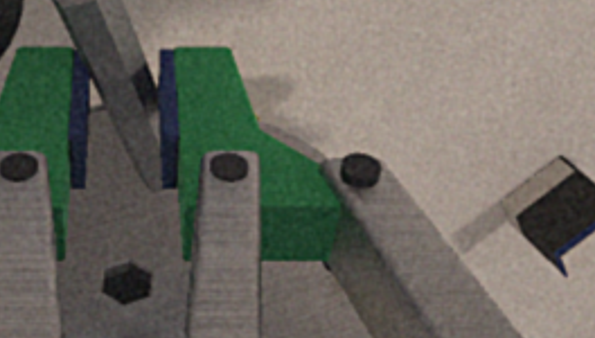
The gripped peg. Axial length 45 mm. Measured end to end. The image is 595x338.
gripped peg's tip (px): (163, 171)
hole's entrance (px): (127, 280)
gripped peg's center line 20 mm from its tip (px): (131, 99)
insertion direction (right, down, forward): [-0.04, 0.76, 0.64]
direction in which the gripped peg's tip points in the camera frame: [0.27, 0.57, 0.78]
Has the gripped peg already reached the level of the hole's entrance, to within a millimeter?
no
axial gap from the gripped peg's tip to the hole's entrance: 25 mm
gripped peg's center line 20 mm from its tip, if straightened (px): (173, 74)
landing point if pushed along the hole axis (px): (153, 270)
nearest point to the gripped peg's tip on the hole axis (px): (134, 180)
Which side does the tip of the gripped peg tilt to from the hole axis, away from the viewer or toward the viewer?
away
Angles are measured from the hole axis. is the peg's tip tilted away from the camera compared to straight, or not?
yes
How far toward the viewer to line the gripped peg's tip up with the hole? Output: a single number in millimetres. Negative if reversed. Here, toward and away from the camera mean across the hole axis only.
3
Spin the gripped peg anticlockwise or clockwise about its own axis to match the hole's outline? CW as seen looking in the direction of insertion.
anticlockwise
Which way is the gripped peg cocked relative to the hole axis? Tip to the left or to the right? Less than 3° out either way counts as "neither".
right
